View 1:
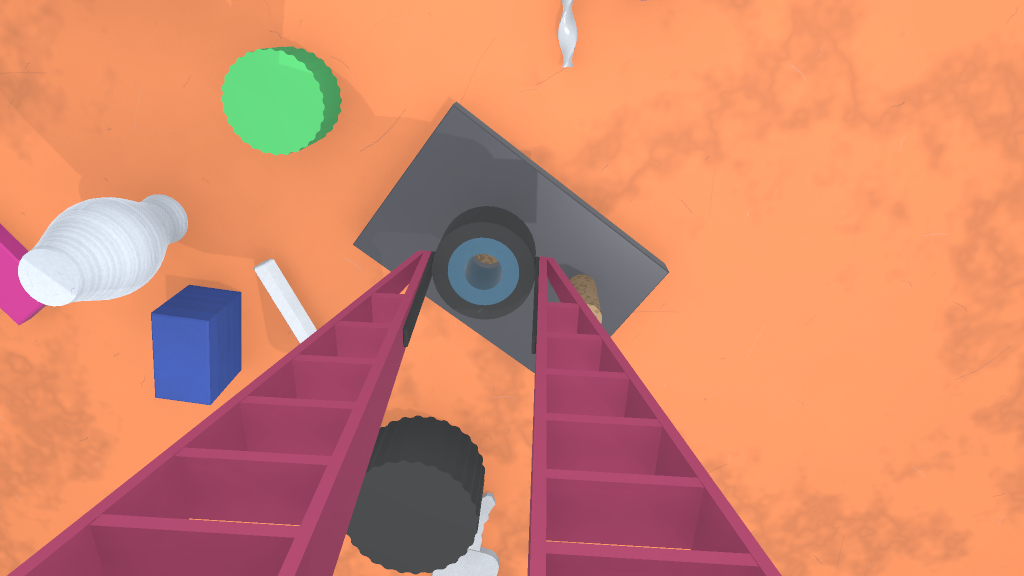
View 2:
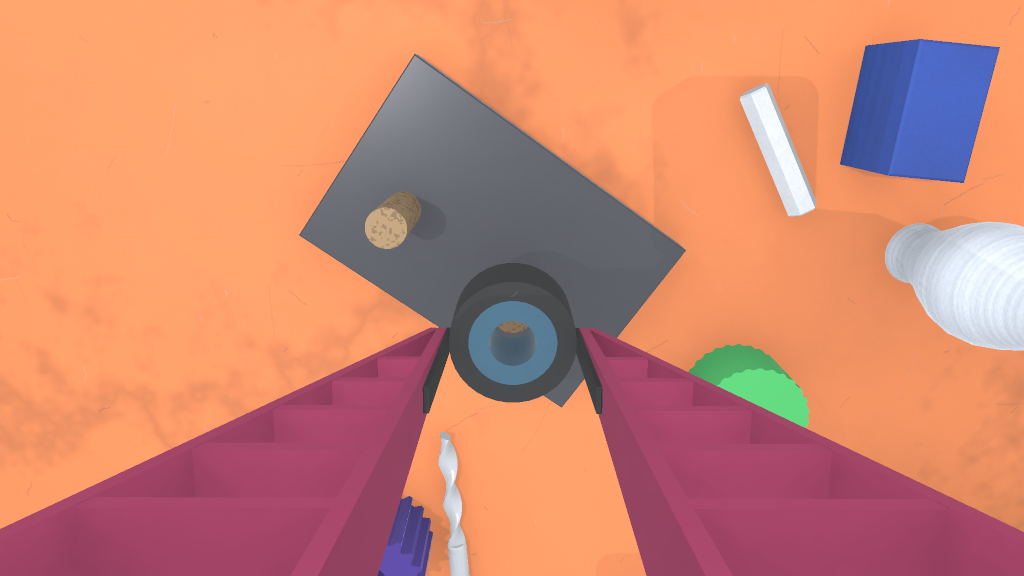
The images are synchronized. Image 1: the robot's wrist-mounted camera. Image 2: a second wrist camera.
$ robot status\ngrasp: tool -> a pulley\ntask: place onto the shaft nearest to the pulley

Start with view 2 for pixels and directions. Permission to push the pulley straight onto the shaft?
Yes. It's lined up and straight, so push it straight on.
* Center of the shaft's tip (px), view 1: [489, 247]
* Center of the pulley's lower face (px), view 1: [488, 251]
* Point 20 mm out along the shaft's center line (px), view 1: [483, 270]
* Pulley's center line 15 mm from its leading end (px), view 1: [484, 268]
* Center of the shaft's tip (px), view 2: [512, 313]
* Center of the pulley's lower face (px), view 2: [512, 318]
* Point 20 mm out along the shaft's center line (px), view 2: [512, 342]
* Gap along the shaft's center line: 3 mm
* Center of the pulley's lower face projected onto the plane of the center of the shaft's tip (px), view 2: [512, 313]
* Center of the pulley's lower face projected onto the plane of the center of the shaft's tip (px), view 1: [489, 248]
